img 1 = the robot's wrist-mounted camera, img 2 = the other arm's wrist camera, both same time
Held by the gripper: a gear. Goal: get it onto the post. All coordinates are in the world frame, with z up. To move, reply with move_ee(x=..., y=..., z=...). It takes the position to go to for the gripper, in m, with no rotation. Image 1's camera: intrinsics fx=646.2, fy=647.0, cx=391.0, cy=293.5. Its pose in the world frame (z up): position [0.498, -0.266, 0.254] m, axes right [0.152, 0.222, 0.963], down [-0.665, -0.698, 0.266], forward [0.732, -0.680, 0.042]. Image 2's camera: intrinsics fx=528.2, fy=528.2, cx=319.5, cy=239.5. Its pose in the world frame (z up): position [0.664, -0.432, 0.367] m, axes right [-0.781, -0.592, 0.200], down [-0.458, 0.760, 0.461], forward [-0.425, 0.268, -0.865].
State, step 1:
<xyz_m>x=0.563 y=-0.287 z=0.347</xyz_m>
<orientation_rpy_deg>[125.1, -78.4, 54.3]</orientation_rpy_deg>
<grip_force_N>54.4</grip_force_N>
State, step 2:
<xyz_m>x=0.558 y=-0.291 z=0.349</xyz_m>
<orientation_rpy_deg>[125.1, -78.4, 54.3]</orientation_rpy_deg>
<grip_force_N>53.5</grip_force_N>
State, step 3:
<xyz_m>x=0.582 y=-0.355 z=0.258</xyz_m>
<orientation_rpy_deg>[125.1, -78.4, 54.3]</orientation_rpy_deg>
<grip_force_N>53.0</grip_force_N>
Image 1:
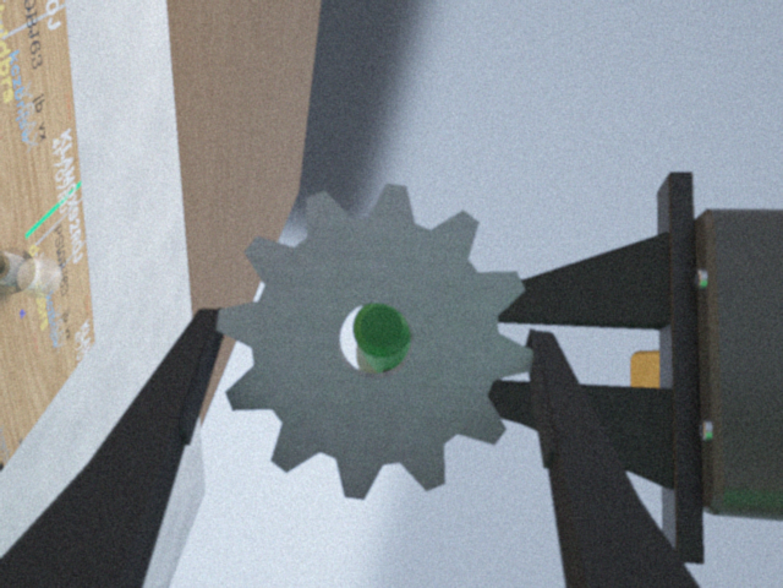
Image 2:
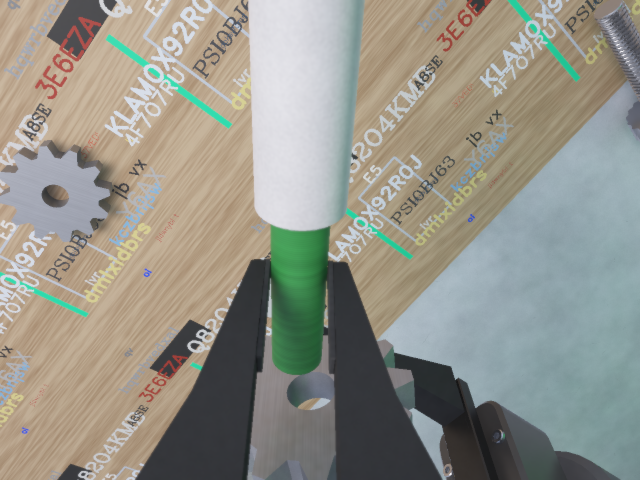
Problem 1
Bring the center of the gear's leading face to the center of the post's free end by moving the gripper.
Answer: move_ee(x=0.592, y=-0.362, z=0.259)
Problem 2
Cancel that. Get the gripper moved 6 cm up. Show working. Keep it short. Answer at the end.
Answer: Now at x=0.582 y=-0.355 z=0.258
Move by x=0.000 y=0.000 z=0.060
x: 0.582 + 0.000 = 0.582
y: -0.355 + 0.000 = -0.355
z: 0.258 + 0.060 = 0.318
Final answer: move_ee(x=0.582, y=-0.355, z=0.318)
